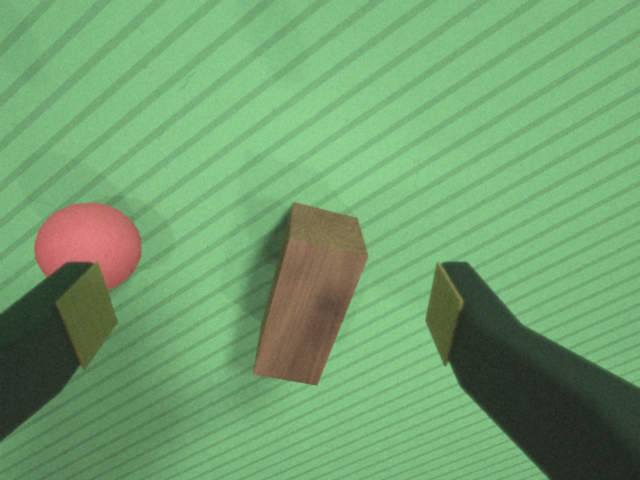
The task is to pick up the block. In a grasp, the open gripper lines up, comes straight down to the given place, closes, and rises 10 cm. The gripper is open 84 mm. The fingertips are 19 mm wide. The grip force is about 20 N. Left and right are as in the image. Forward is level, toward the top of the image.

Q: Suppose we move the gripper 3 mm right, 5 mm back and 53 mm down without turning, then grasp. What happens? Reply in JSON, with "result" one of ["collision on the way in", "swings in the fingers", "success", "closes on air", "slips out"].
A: {"result": "success"}

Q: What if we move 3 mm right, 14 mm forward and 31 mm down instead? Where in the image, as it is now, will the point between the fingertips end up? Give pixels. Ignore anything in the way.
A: (288, 200)

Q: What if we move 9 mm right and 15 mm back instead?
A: (305, 335)

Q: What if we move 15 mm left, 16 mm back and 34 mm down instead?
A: (240, 272)

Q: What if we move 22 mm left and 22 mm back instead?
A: (201, 356)

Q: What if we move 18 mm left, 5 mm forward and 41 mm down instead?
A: (231, 213)

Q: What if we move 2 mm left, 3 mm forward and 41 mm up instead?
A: (235, 434)

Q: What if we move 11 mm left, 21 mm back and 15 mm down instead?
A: (244, 319)
